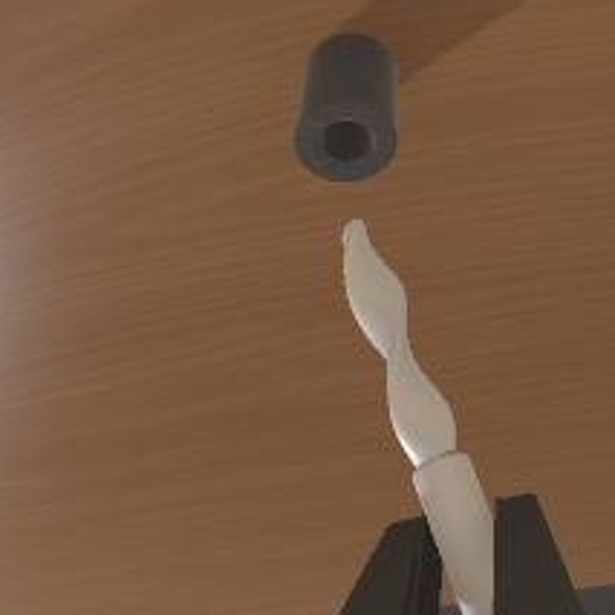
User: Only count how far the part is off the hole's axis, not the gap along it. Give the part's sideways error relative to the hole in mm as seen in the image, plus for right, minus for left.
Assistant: +2.6 mm
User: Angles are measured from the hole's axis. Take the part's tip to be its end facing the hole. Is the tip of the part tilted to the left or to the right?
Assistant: The tip is tilted to the left.
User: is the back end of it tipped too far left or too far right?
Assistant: right
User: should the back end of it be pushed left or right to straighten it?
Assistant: left
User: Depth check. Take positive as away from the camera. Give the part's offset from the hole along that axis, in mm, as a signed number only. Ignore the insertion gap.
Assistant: +5.8
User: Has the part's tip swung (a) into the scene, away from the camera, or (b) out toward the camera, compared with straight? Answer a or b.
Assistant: b
